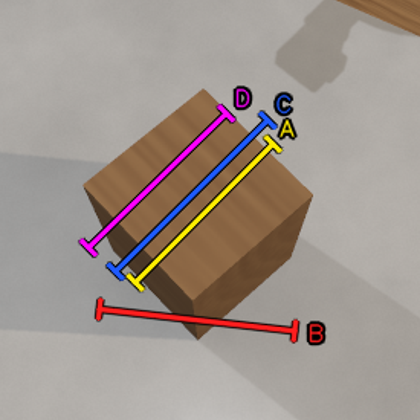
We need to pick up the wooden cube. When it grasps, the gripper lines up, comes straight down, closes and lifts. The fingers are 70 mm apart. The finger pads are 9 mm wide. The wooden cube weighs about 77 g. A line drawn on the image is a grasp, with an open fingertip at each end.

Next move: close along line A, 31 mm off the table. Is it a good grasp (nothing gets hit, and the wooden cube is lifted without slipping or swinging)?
Yes
